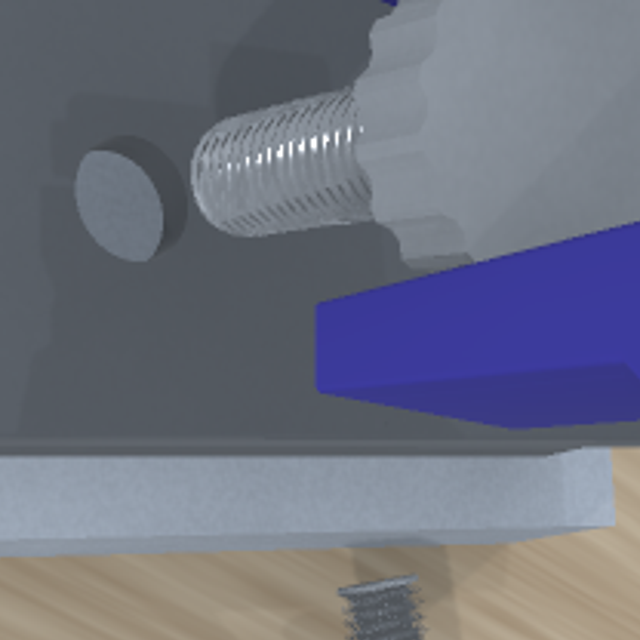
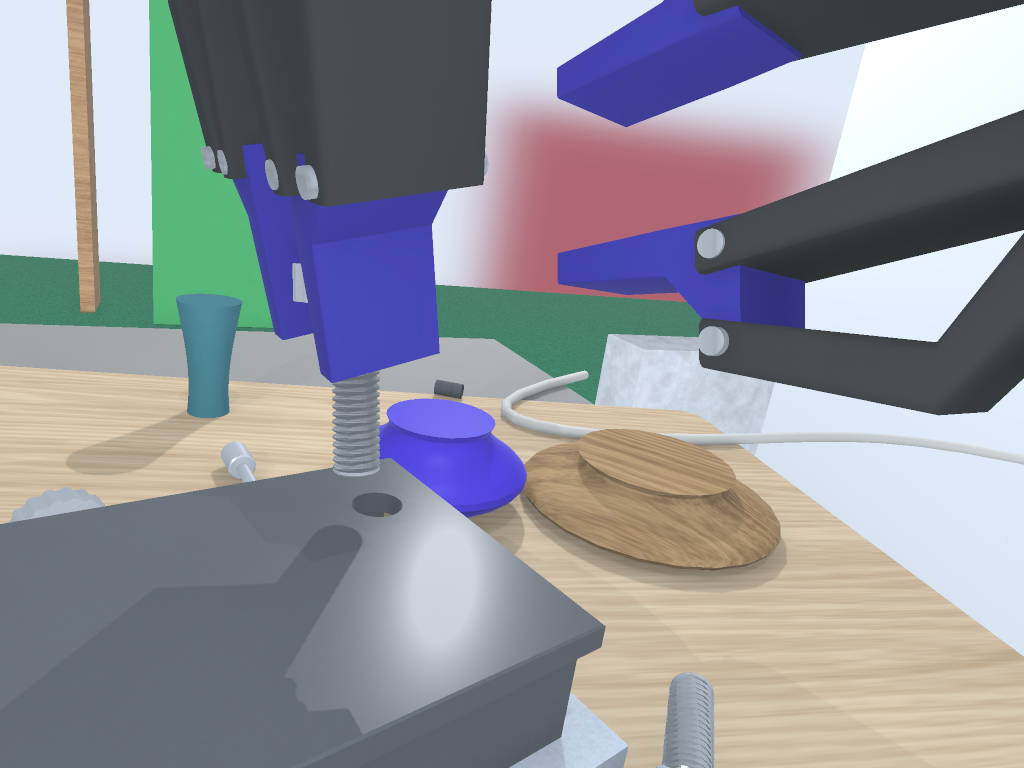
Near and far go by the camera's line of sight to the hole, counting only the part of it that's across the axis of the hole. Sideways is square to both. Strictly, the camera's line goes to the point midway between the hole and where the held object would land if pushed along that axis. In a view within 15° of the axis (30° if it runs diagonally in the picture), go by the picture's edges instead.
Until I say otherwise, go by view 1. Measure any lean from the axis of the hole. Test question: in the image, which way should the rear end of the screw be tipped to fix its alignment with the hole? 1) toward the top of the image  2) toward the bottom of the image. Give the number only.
1
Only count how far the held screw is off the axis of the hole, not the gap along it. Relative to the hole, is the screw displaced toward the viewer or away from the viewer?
Away from the viewer
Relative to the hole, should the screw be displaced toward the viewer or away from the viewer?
Toward the viewer
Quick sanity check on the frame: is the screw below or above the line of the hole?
Below
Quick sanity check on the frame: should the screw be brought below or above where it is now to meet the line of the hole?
Above
